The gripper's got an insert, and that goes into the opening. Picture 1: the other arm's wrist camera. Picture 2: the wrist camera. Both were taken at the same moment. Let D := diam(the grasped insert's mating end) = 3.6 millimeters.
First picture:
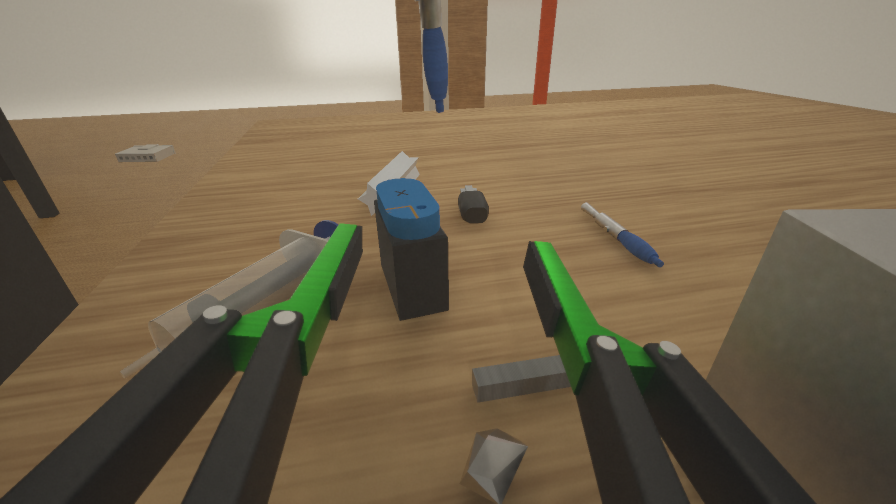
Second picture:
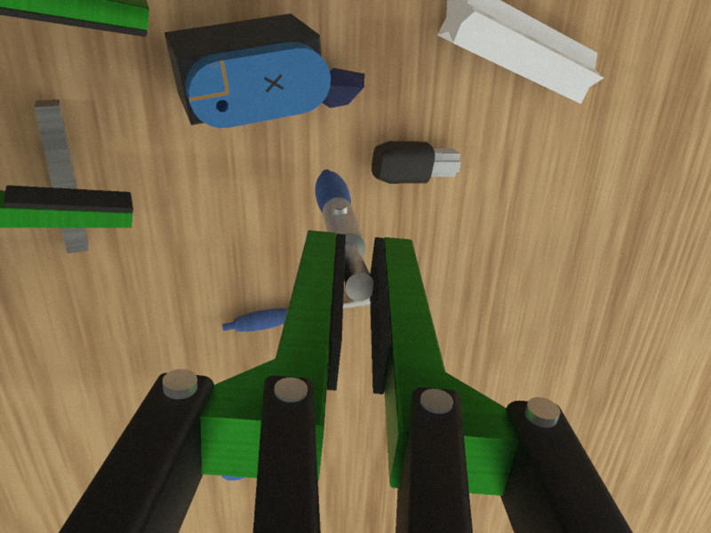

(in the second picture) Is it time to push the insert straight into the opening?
Not yet. Tilt the insert's tail end 12° right and 7° down in the image, pivoting on its tip. Shift the insert 24.8 mm left and 14.3 mm up in the image. Then slide it straight in.
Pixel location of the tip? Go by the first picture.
[440, 111]
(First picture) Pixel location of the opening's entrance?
[421, 207]
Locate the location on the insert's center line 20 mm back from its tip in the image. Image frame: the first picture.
[435, 61]
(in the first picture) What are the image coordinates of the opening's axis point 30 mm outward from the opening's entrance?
[417, 132]
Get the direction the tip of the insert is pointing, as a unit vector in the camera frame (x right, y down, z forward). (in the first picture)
[0.08, 0.72, 0.69]
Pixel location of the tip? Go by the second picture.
[326, 174]
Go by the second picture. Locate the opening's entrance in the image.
[222, 106]
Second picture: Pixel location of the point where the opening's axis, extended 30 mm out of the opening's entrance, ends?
[240, 138]
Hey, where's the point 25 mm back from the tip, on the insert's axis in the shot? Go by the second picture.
[334, 201]
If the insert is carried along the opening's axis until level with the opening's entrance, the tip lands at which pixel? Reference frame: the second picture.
[298, 138]
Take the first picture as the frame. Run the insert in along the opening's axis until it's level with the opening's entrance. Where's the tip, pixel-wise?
[441, 183]
